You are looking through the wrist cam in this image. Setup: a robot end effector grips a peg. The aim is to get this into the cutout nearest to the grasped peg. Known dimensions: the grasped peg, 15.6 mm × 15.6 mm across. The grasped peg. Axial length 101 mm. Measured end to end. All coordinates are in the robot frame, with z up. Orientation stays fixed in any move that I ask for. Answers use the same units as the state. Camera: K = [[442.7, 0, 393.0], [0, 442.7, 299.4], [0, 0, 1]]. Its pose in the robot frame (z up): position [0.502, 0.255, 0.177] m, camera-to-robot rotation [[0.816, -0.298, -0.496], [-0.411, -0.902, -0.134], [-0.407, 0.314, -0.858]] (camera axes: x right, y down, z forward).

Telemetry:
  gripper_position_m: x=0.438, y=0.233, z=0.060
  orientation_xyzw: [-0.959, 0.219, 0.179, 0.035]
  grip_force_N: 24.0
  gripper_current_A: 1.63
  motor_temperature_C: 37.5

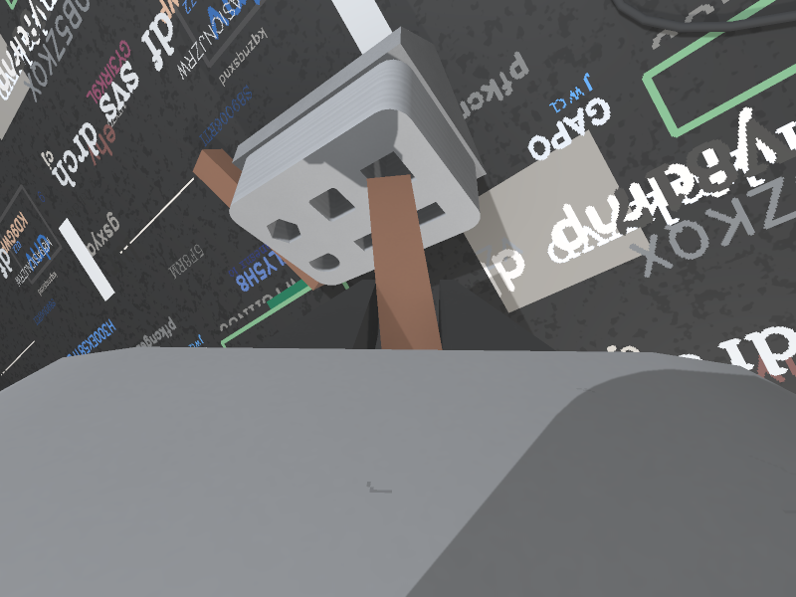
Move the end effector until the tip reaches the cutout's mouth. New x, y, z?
x=0.437, y=0.240, z=0.053
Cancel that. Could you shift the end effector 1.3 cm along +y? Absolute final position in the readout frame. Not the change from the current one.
x=0.438, y=0.246, z=0.060
